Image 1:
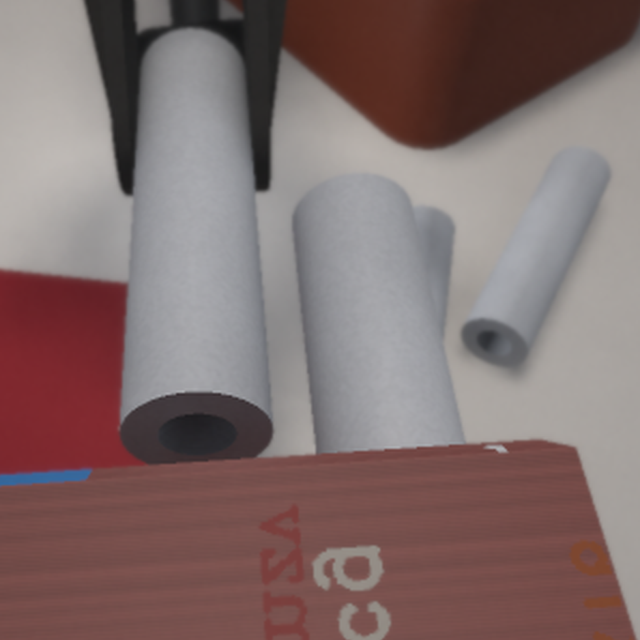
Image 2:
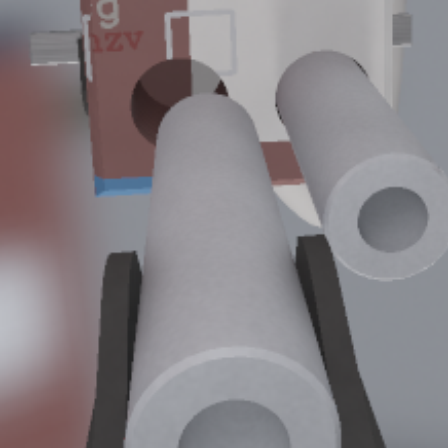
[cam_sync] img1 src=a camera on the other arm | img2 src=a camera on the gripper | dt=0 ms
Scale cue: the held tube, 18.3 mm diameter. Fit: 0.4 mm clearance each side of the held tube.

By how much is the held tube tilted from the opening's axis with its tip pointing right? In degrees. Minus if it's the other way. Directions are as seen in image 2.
0
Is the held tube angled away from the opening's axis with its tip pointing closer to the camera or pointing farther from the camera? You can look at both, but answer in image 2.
Farther
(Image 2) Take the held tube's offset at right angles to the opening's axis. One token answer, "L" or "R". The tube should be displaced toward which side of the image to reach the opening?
L
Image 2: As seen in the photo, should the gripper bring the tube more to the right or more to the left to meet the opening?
It should bring it more to the left.
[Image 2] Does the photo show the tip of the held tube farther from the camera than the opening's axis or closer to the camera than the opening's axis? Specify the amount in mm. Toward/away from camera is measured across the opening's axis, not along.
3.4 mm farther
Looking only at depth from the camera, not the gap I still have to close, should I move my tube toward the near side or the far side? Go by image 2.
Toward the near side.
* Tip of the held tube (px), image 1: (197, 435)
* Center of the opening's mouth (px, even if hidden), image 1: (160, 531)
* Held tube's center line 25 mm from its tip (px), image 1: (195, 281)
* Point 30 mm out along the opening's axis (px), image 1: (163, 324)
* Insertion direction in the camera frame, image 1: [0.08, 0.84, -0.54]
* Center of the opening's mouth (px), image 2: (180, 105)
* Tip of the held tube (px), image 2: (207, 141)
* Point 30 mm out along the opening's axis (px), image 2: (179, 172)
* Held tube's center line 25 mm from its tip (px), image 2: (212, 201)
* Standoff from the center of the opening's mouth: 10.5 mm
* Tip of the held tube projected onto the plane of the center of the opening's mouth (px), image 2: (205, 120)
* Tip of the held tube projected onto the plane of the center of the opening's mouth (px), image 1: (198, 516)
